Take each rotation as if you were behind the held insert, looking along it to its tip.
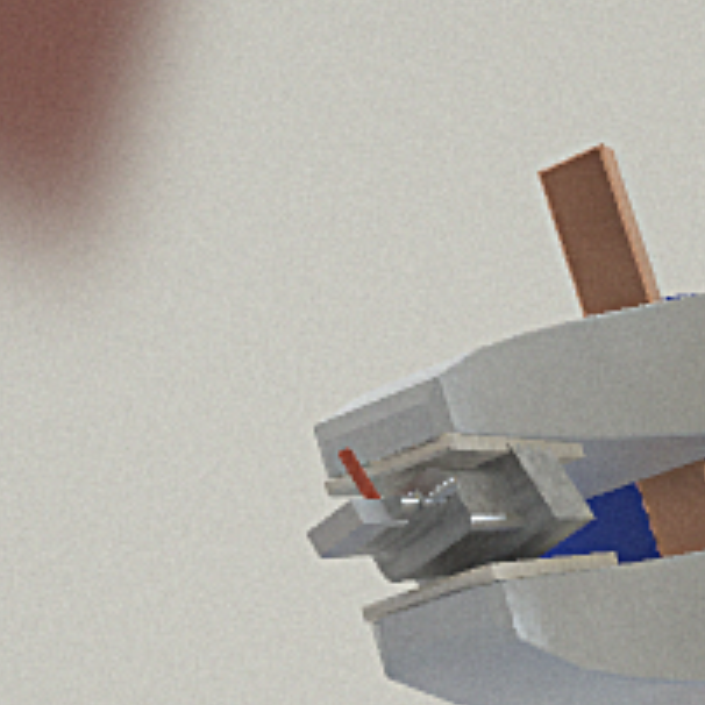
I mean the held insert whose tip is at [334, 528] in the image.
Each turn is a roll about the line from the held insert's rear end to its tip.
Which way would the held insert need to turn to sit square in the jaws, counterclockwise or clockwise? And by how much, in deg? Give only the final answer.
16 degrees counterclockwise
